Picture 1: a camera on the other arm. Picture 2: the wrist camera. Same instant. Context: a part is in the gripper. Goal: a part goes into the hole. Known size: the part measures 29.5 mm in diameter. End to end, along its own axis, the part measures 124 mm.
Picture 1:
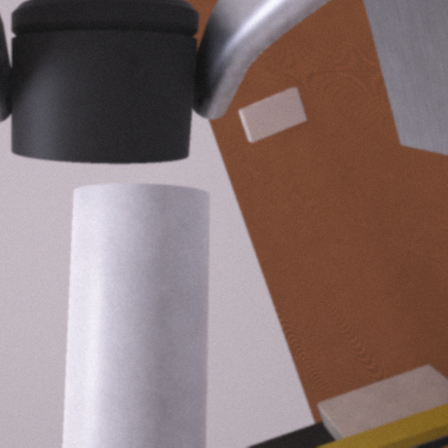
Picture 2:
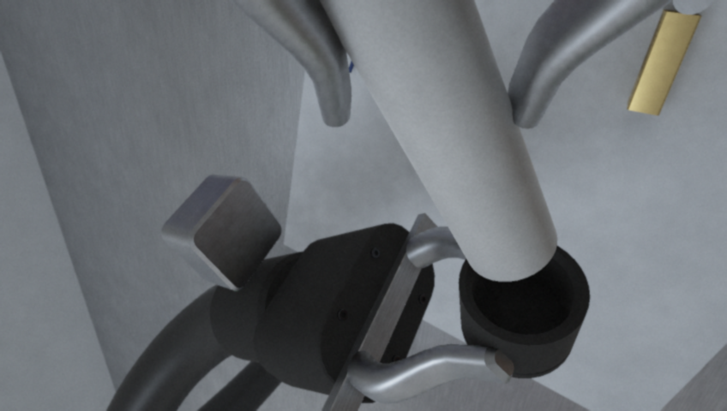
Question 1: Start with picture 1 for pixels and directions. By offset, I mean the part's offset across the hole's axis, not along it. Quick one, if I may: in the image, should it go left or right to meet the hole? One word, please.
left
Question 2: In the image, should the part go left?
Yes
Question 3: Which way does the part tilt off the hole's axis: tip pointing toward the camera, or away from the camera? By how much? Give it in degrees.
away, 19°
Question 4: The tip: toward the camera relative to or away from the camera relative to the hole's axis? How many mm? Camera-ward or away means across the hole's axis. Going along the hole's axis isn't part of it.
toward, 6 mm
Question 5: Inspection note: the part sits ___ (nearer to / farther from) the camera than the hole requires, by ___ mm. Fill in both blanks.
Nearer to, 6 mm
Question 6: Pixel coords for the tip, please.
[140, 193]
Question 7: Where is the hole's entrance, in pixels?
[98, 151]
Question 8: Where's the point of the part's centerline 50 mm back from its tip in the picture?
[133, 428]
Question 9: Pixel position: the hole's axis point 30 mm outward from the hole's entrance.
[94, 274]
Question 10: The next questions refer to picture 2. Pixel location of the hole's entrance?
[521, 284]
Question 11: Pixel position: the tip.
[509, 243]
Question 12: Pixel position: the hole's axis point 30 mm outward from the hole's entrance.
[529, 231]
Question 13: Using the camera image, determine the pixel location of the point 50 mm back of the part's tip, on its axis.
[457, 130]
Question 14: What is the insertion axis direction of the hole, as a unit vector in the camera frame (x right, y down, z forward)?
[0.19, 0.64, 0.74]
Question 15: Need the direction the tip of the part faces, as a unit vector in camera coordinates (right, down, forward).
[0.47, 0.66, 0.58]
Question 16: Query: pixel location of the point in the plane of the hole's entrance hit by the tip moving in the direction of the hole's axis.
[508, 256]
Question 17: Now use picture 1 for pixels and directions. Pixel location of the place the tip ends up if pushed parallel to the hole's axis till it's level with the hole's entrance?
[142, 156]
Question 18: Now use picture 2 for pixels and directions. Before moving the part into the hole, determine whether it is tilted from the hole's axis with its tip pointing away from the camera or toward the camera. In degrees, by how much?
toward, 1°
